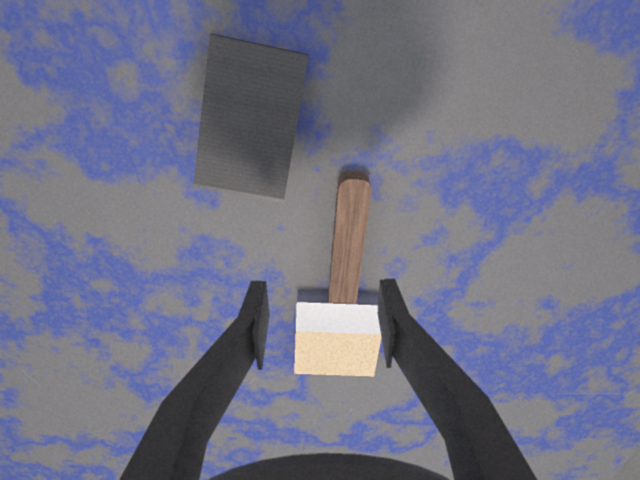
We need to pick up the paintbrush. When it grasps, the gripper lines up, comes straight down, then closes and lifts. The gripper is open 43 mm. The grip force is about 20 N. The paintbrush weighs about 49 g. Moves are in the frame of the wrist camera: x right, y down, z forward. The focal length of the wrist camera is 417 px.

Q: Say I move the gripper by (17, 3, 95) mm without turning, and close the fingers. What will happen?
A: The fingers miss it, and close on air.

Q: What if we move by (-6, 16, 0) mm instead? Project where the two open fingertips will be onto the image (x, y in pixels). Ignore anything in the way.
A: (253, 339) and (363, 337)

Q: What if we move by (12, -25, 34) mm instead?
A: (301, 235) and (392, 234)

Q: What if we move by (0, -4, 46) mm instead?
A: (279, 276) and (365, 275)

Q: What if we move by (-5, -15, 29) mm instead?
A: (265, 256) and (359, 255)
